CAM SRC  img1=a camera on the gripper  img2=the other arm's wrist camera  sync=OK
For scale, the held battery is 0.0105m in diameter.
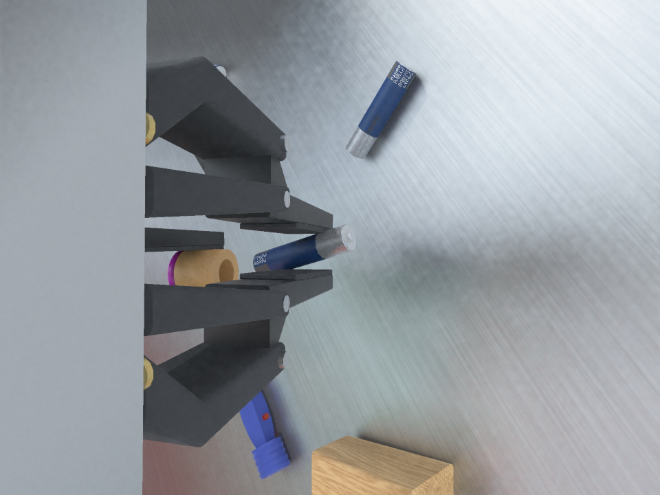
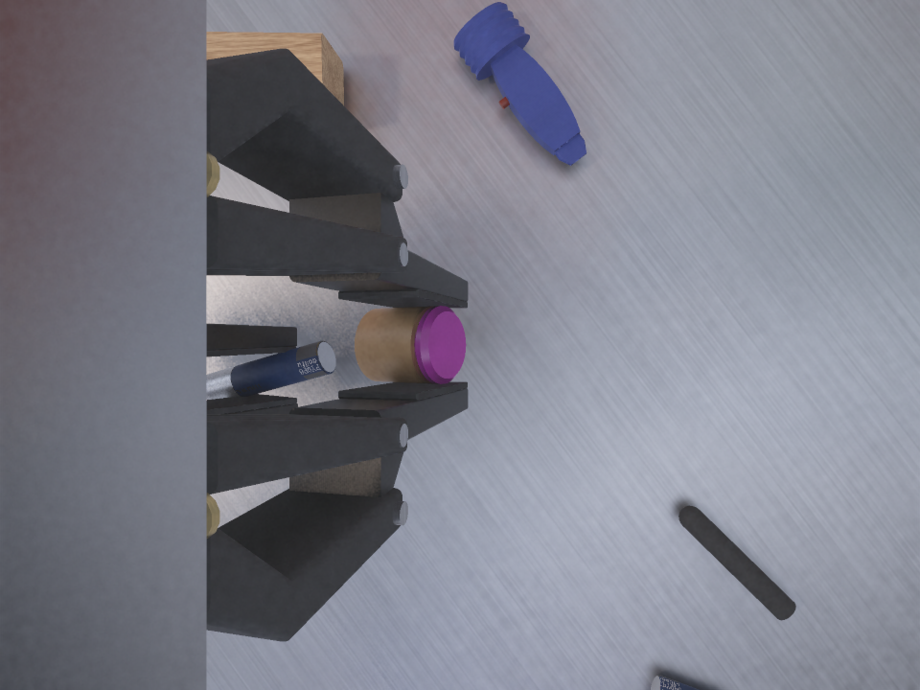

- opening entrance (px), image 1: (226, 273)
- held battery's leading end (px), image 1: (261, 265)
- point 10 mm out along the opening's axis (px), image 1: (247, 273)
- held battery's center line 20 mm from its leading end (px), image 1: (298, 253)
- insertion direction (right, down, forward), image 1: [-0.95, 0.01, 0.30]
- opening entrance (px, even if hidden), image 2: (379, 345)
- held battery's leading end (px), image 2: (327, 356)
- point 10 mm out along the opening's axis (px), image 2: (353, 345)
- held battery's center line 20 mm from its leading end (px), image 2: (273, 372)
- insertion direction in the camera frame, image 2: [0.84, 0.00, -0.54]
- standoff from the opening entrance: 18 mm
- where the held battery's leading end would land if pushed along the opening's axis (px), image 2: (373, 357)
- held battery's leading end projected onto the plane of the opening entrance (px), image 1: (223, 265)

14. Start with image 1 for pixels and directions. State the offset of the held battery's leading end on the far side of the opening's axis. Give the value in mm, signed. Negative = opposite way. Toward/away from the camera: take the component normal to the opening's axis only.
-3

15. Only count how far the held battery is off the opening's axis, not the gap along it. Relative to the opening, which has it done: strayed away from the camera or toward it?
toward

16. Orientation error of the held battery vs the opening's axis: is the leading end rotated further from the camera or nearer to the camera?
further

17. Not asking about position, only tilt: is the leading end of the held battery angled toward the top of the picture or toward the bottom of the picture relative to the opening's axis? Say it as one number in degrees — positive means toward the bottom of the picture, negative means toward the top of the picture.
13

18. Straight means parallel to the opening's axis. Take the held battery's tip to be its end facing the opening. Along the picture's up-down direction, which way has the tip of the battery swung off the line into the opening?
Downward

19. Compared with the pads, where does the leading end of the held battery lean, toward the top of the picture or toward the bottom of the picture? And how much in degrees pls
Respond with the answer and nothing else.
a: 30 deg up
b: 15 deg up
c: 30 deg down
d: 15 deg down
d

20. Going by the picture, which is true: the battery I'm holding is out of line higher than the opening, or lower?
higher

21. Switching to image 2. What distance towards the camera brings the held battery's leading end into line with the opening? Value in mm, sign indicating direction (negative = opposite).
-3
